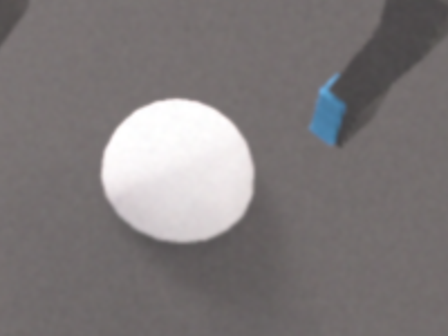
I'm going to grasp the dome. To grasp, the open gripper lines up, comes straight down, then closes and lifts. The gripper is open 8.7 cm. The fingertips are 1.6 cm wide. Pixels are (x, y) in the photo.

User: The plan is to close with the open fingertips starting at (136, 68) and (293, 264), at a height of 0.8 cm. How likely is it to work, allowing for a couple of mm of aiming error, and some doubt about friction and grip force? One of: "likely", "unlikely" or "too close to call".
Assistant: likely
